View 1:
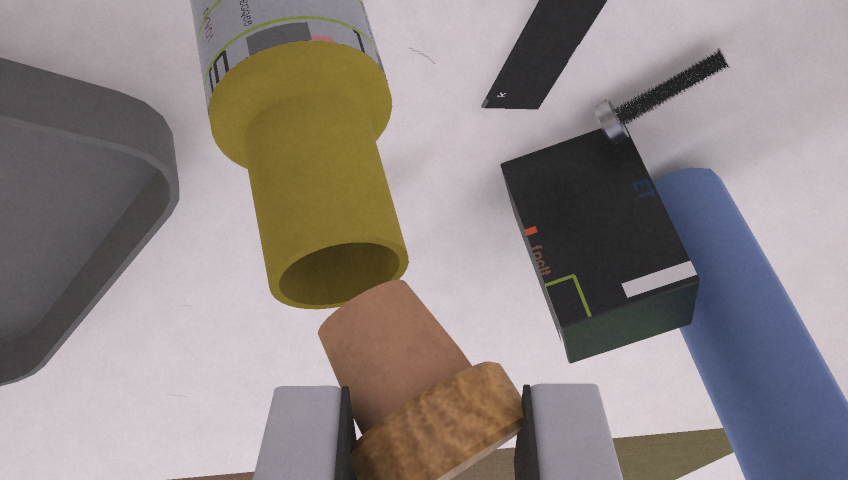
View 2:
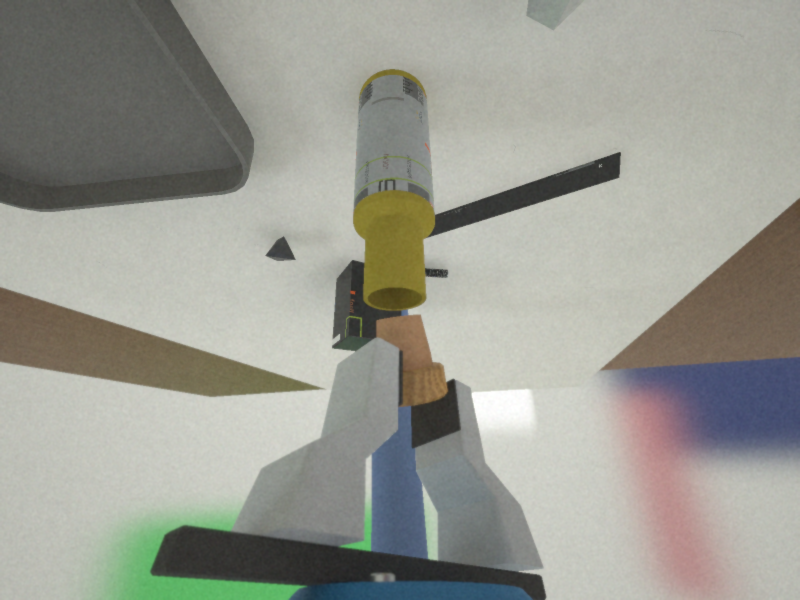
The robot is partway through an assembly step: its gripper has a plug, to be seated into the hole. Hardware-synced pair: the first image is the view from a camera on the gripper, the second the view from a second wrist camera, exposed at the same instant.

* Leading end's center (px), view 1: [362, 309]
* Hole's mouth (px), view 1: [340, 275]
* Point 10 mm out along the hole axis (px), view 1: [353, 332]
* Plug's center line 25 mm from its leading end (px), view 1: [448, 451]
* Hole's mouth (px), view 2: [394, 299]
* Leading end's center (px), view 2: [398, 317]
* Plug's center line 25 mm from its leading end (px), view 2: [408, 389]
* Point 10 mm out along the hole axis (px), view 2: [395, 325]
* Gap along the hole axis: 6.3 mm
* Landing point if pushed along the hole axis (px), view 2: [398, 301]
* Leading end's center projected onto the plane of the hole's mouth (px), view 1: [354, 274]
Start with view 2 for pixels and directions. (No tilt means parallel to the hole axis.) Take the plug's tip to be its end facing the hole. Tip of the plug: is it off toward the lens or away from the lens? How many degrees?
Toward the lens, 18°
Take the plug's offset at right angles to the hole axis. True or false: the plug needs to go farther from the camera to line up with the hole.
False
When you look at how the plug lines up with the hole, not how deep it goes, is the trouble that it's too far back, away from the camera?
Yes
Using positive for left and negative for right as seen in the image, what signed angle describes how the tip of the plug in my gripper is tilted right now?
7°
